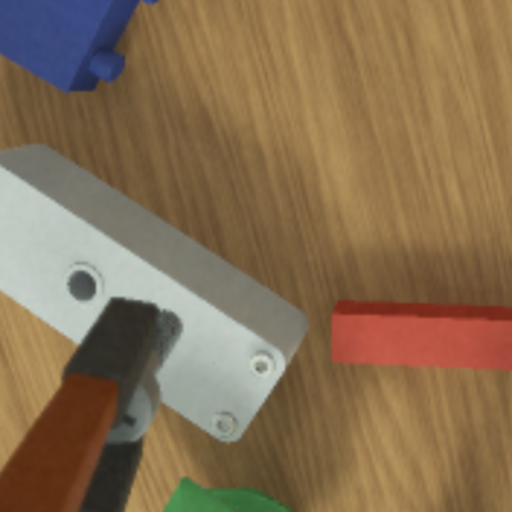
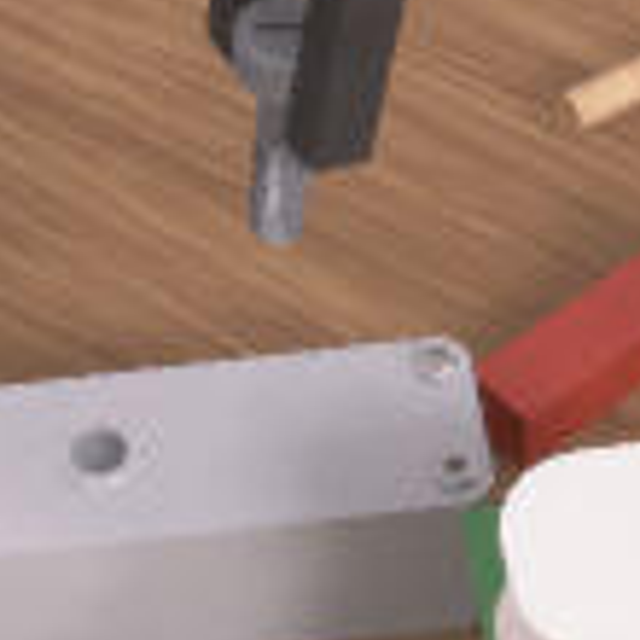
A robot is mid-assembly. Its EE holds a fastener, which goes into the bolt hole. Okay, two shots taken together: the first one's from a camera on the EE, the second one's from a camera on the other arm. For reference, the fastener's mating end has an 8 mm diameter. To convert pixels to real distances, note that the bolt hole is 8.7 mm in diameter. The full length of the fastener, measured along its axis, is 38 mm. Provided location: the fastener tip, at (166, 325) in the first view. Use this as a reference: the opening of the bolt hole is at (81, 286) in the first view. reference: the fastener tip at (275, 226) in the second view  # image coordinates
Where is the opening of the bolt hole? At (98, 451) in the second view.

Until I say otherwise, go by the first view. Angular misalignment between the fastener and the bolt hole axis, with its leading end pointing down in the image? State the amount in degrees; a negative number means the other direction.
-5

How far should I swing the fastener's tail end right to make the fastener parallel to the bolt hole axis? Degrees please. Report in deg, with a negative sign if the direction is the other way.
-5
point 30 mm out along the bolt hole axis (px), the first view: (24, 319)
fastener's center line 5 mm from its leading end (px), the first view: (160, 334)
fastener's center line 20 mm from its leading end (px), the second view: (284, 126)
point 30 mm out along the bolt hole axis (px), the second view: (70, 318)
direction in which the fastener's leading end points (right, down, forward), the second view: [-0.05, 0.58, 0.81]
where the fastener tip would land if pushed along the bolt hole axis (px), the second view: (285, 342)
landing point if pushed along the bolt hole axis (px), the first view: (202, 294)

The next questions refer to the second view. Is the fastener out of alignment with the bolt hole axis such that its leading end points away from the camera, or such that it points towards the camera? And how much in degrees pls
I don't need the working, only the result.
2° away

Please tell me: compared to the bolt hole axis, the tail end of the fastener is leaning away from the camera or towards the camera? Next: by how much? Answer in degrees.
2° towards
